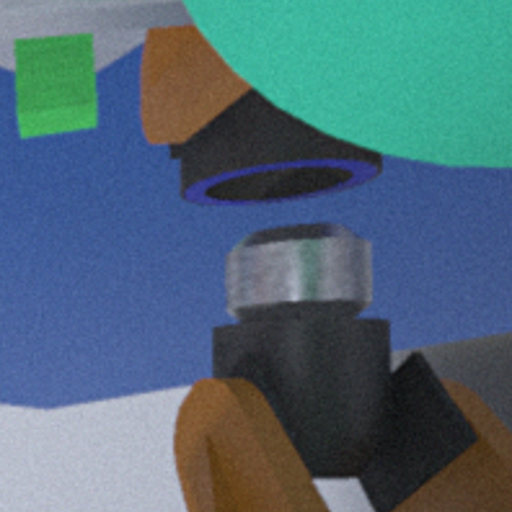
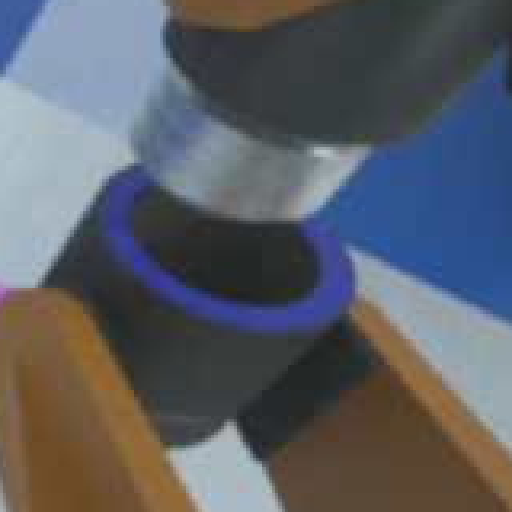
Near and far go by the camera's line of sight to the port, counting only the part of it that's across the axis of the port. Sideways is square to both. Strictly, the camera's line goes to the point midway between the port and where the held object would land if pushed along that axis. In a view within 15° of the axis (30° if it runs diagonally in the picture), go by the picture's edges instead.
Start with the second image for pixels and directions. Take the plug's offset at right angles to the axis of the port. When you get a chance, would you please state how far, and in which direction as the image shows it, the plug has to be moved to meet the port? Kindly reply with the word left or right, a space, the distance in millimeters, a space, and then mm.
right 4.4 mm
